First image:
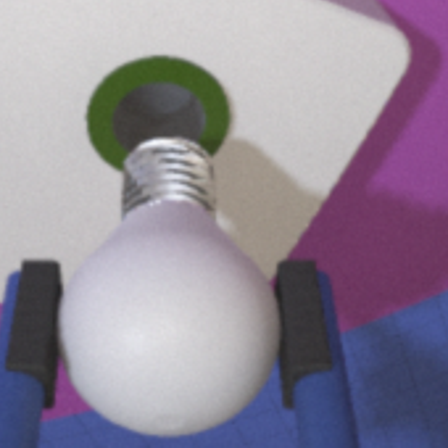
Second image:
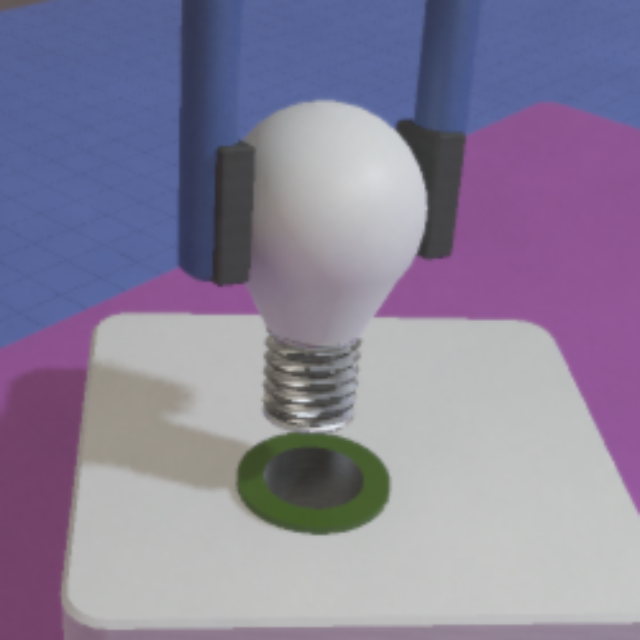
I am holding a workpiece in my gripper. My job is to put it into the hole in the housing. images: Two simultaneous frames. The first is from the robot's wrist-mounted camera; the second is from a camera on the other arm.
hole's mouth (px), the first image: (158, 122)
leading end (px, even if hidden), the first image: (168, 168)
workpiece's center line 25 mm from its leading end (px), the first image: (168, 270)
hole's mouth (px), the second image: (314, 476)
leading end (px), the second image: (308, 415)
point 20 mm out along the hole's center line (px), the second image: (322, 386)
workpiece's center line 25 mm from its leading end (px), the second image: (317, 281)
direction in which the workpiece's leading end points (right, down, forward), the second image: [-0.07, 0.90, 0.44]
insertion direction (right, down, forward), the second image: [-0.07, 0.81, 0.58]
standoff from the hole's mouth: 12.6 mm
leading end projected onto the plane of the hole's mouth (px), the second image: (303, 471)
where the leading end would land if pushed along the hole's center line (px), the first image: (163, 132)
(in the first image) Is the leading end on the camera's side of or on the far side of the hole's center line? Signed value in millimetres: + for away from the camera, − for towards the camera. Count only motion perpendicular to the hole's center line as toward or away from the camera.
+2.4
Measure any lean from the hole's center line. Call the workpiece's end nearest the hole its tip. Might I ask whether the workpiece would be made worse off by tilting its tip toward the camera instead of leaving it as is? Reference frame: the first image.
Yes
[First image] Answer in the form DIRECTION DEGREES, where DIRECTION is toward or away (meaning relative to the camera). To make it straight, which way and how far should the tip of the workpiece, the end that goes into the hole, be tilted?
away 8
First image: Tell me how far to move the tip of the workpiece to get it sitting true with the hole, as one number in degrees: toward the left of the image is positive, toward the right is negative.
6°
